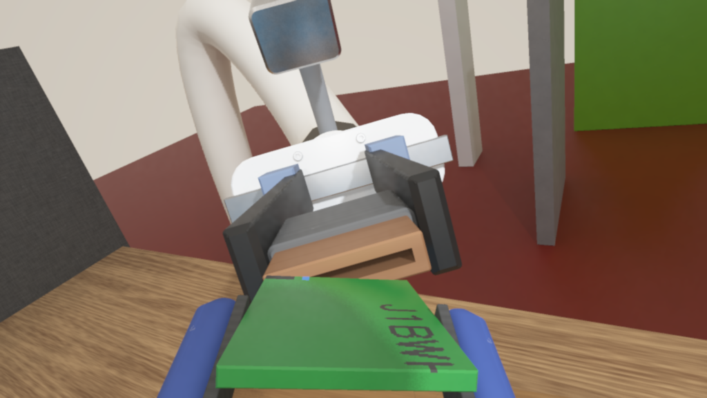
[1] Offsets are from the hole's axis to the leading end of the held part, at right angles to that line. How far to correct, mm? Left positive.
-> -1.9 mm

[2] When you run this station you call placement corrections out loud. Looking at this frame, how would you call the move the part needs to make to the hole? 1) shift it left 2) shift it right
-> 2

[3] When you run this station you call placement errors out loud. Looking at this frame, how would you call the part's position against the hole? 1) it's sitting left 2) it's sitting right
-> 1

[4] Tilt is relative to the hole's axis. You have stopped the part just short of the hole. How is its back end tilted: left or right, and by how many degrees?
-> Right, 2°

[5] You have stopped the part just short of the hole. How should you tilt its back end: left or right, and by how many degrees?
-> Left, 2°

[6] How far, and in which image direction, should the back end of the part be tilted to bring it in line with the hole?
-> 2° to the left

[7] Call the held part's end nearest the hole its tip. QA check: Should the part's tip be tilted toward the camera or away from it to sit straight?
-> The tip should be tilted 6° toward the camera.

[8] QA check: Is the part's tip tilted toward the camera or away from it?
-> The tip is tilted 6° away from the camera.

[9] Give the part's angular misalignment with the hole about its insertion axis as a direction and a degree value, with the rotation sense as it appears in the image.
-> clockwise 19 deg

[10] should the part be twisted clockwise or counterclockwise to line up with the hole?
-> counterclockwise
